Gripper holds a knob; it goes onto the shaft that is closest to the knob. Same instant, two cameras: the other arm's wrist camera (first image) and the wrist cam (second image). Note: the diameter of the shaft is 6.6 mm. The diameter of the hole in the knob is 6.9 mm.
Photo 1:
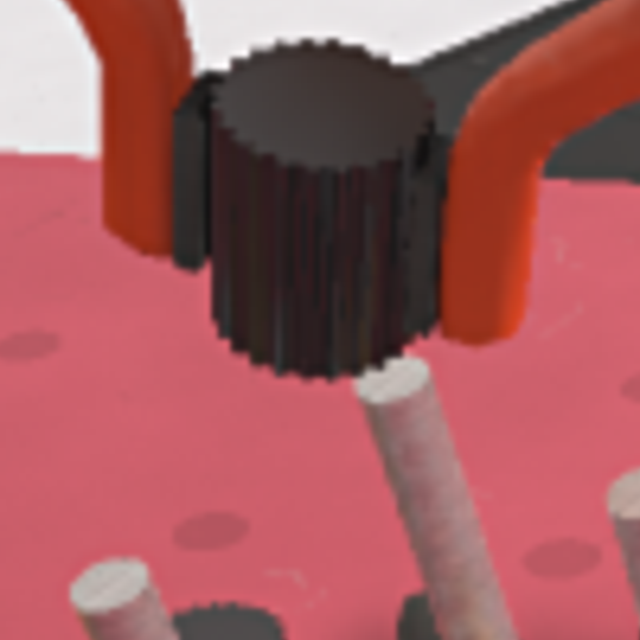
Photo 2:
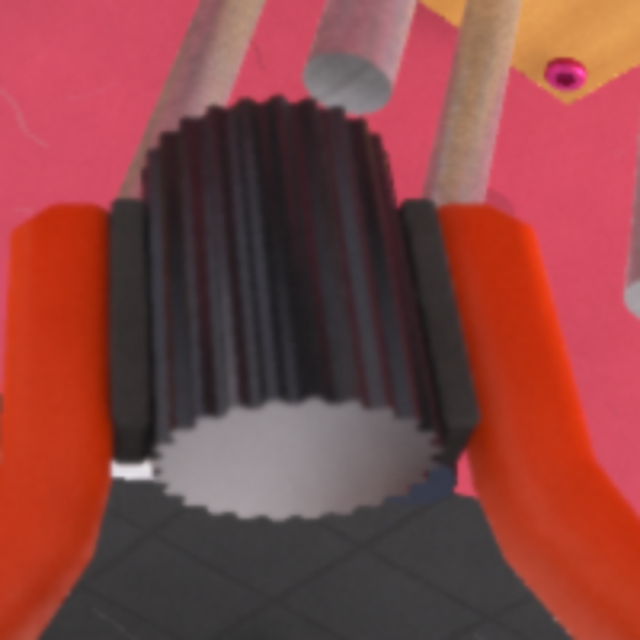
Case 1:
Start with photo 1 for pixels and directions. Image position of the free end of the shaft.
(391, 378)
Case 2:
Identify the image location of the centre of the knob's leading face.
(315, 313)
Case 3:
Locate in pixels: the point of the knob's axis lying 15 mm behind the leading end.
(321, 169)
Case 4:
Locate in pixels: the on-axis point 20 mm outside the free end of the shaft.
(325, 181)
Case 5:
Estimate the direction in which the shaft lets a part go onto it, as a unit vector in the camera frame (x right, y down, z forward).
[0.17, 0.72, 0.68]
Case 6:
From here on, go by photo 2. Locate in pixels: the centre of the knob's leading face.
(263, 171)
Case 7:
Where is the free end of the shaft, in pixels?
(346, 83)
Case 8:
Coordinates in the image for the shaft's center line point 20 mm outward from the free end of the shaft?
(278, 311)
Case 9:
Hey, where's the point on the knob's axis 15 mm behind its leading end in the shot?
(284, 365)
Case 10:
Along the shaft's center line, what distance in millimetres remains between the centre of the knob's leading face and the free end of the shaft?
8 mm
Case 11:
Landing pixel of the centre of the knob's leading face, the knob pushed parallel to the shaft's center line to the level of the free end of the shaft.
(292, 87)
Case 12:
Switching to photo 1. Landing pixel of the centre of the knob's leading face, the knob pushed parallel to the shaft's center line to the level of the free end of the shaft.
(343, 392)
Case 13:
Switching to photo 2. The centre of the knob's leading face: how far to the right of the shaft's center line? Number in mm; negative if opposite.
-4
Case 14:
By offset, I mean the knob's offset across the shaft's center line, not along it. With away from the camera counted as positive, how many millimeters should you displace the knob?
-2 mm
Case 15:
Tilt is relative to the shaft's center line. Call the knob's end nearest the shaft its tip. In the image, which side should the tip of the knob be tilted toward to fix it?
Right
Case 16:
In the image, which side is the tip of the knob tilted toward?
Left
